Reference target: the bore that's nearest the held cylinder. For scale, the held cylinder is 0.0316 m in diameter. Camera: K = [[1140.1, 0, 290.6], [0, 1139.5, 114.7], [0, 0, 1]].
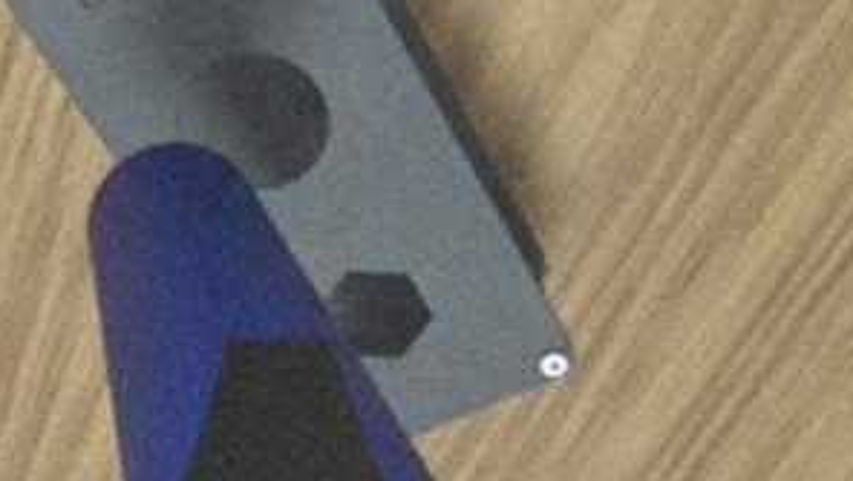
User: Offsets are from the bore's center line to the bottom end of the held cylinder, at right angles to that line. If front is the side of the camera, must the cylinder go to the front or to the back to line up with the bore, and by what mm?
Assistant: To the front, 7 mm.

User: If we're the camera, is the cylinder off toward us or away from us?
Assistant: away from us

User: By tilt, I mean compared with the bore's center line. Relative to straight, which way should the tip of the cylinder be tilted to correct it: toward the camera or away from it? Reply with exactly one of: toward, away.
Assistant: toward

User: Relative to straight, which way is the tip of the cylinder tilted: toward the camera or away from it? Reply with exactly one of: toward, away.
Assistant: away

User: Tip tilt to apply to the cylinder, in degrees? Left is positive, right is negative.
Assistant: -12°

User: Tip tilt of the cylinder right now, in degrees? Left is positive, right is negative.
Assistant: +12°

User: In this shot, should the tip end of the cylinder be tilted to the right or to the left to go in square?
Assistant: It should be tilted to the right.

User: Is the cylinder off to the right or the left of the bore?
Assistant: It's off to the left.

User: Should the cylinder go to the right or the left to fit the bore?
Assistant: It should go to the right.

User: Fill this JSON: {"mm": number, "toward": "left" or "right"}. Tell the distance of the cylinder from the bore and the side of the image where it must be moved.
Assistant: {"mm": 11, "toward": "right"}
